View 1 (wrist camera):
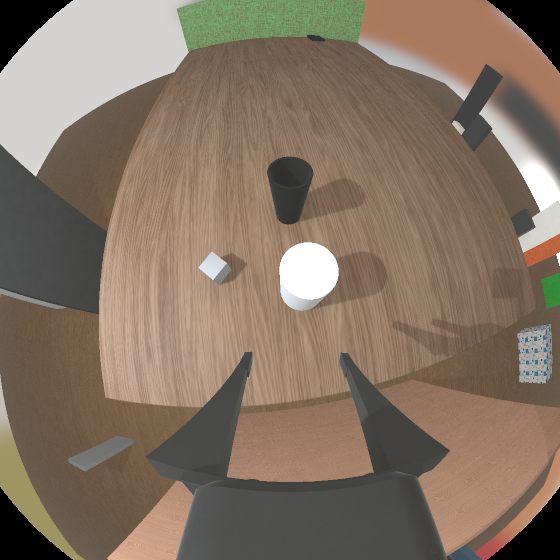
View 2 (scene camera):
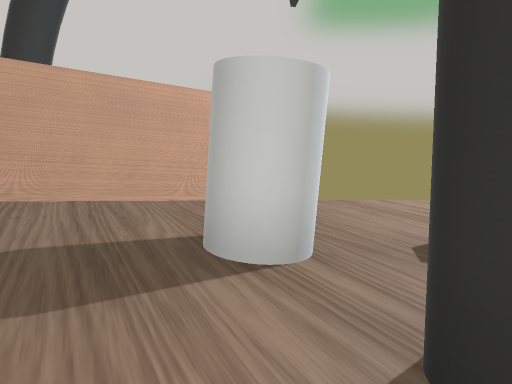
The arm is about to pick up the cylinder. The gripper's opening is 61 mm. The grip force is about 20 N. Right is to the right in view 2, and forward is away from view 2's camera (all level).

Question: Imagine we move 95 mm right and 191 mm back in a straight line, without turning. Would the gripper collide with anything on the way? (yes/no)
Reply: no
